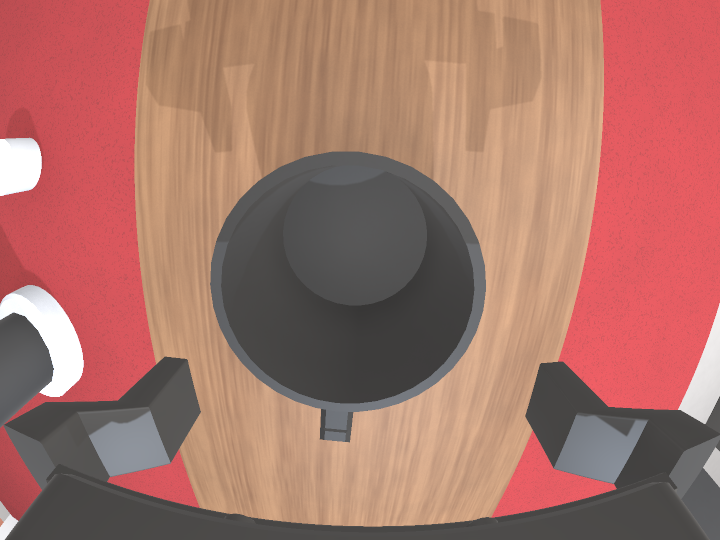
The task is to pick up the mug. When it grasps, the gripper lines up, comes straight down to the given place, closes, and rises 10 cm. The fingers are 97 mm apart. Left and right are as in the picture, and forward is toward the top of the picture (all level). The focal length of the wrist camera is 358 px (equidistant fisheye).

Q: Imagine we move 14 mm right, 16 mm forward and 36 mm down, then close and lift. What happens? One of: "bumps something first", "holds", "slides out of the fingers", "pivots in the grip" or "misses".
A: bumps something first

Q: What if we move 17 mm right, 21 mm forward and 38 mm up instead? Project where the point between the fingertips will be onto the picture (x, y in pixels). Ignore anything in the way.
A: (473, 434)

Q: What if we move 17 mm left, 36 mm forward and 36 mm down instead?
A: (313, 237)

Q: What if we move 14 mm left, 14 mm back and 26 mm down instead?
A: (322, 384)

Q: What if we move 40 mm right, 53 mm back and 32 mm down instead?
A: (456, 446)

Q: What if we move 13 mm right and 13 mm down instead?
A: (407, 372)

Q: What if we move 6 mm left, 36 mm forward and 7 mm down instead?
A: (341, 260)

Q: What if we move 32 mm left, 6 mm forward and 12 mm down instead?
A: (256, 353)

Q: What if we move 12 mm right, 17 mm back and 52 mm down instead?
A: (392, 354)
